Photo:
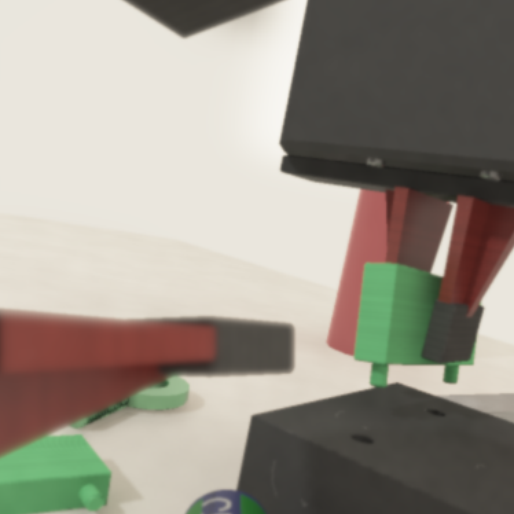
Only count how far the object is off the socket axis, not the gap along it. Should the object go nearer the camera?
Yes
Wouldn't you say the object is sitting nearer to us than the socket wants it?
No
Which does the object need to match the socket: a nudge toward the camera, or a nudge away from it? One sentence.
It needs a nudge toward the camera.
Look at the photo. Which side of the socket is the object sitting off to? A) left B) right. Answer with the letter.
B
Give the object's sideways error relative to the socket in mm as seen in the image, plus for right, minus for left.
+1.2 mm
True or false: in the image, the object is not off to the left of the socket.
True
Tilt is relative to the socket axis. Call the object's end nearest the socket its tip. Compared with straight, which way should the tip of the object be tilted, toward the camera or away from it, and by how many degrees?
Away from the camera, 7°
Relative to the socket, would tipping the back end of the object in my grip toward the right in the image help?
Yes
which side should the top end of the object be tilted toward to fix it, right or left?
right
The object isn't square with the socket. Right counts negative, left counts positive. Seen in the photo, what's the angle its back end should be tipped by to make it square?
-7°
